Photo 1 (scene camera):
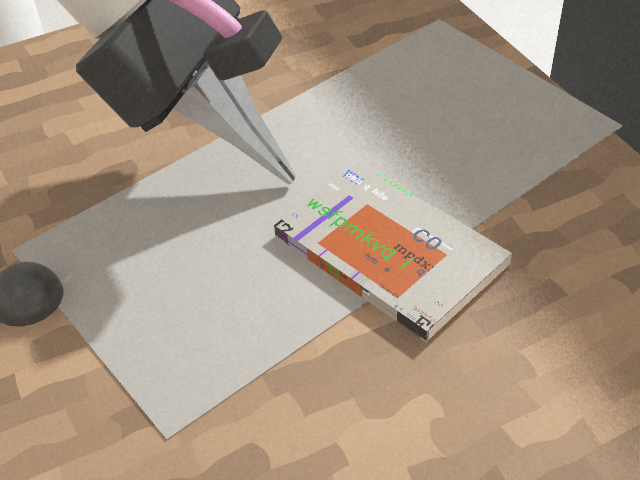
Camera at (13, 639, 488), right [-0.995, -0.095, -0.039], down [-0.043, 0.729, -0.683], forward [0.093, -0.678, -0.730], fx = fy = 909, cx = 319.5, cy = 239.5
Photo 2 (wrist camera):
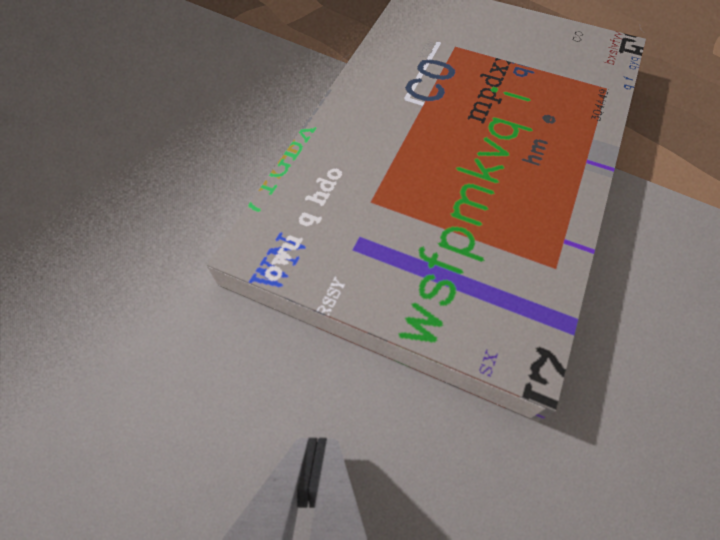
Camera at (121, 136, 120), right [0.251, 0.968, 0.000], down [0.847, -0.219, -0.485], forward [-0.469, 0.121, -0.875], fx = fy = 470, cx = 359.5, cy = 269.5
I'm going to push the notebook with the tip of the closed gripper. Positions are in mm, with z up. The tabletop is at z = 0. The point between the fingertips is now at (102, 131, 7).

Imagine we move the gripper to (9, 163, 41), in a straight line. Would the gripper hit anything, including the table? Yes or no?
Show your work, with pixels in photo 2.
Path of the gripper's tip: (318, 445) to (352, 36)
Height above the table: 7 mm to 41 mm
Nothing is in the way.
Answer: No

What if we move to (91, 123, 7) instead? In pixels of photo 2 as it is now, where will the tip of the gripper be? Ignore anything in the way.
(275, 407)

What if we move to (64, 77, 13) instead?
(60, 340)

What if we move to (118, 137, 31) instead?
(360, 514)

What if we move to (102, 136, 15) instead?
(335, 433)

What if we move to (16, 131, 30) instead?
(245, 109)
